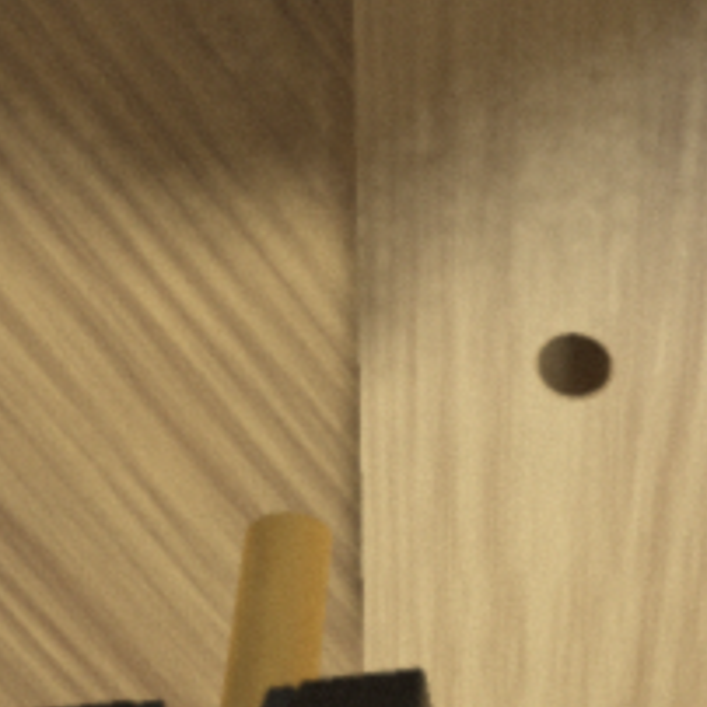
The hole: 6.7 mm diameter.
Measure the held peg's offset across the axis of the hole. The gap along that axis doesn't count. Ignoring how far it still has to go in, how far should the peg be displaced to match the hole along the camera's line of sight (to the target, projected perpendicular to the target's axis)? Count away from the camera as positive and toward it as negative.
+9 mm
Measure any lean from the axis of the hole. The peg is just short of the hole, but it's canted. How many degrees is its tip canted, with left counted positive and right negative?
+10°
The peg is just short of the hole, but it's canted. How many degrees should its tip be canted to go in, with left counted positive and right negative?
-10°
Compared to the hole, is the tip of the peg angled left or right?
Left.
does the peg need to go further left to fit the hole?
no
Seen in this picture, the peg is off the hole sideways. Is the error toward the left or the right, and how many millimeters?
Toward the left, 18 mm
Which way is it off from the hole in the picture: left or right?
Left
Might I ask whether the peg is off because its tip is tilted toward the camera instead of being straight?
Yes
